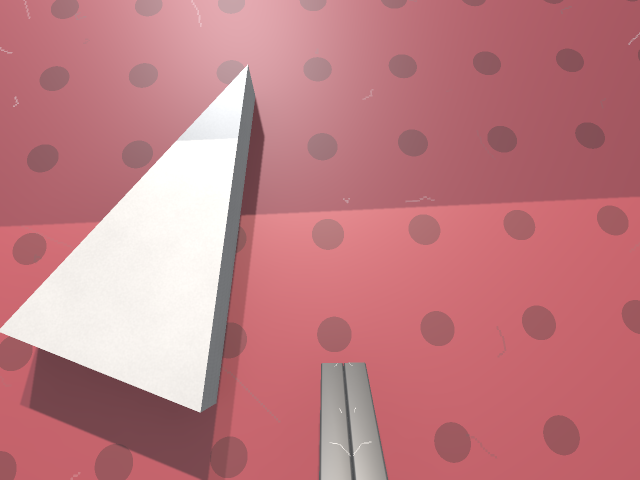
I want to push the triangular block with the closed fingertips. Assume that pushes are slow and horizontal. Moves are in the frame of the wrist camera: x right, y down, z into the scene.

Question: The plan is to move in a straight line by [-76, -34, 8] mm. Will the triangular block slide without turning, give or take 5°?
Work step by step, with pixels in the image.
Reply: The push goes from [342, 376] to [131, 274].
In the image, it goes mostly left.
The center of mass is at [165, 259].
The push's line passes below the center of mass.
Pushing left, below the center of mass, turns it clockwise.
Answer: No

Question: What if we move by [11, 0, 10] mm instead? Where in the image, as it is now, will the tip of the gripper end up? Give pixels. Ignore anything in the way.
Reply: [369, 366]
